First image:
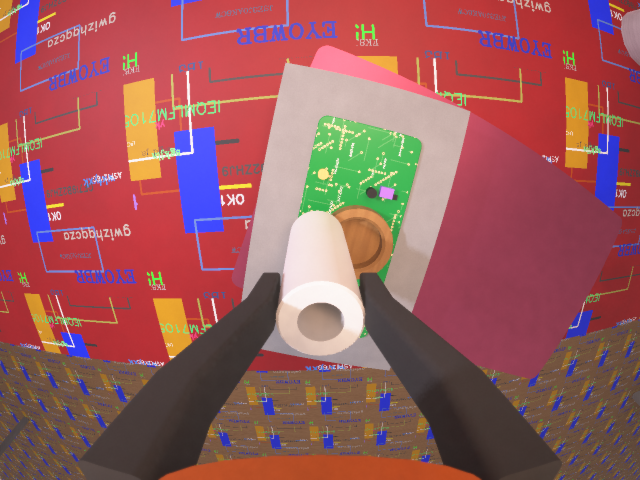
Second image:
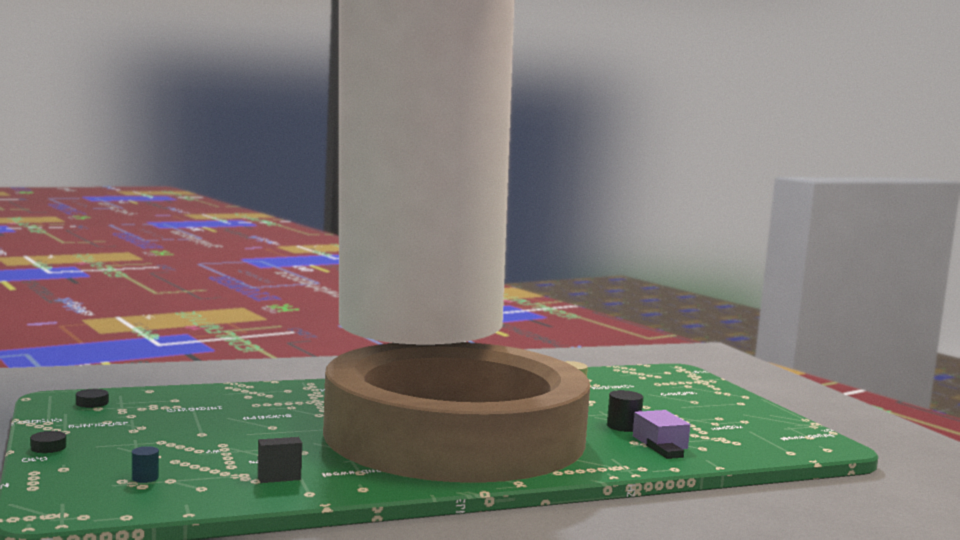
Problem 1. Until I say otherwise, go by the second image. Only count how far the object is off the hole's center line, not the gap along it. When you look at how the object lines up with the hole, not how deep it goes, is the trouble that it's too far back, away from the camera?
Yes

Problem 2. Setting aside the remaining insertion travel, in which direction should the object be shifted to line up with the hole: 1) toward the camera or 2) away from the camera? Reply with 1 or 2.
1

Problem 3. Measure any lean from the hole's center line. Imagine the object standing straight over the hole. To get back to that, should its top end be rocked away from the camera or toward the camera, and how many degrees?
Away from the camera, 3 degrees.

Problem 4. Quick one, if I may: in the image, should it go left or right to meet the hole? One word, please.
right

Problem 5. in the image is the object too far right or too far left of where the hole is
too far left

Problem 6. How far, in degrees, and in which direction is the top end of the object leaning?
2° to the left

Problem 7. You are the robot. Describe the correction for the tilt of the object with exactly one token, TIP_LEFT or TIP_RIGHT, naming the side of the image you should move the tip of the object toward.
TIP_LEFT
